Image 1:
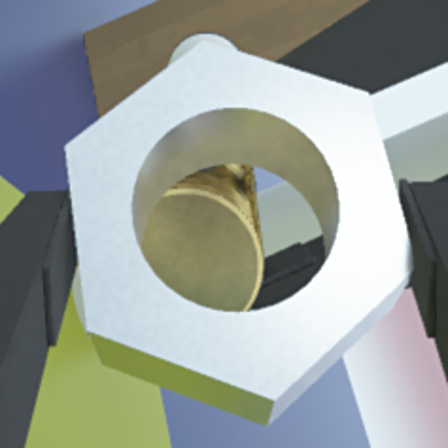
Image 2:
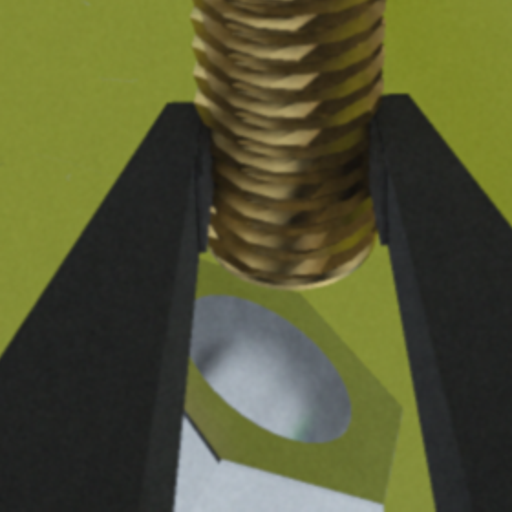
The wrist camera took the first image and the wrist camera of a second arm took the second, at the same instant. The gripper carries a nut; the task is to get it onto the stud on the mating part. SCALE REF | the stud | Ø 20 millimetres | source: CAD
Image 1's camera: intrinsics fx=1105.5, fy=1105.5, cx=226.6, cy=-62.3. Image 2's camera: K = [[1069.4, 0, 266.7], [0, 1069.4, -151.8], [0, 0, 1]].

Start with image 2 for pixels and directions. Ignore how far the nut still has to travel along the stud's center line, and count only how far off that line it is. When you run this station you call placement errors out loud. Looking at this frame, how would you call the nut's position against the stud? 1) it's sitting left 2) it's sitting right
1
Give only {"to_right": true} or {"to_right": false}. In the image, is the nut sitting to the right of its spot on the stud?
{"to_right": false}
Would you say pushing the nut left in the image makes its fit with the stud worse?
Yes
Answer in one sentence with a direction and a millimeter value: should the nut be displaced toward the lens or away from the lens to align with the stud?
It should be displaced 7.4 mm away from the lens.
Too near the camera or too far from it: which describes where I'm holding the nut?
Too near the camera.
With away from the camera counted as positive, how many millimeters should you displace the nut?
7.4 mm
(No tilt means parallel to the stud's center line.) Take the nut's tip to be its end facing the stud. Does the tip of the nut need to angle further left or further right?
Further left
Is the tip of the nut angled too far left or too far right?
Too far right
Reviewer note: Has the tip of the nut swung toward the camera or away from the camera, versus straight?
The tip has swung 14° away from the camera.
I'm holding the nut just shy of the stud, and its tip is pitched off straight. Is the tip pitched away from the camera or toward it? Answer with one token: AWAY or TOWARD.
AWAY
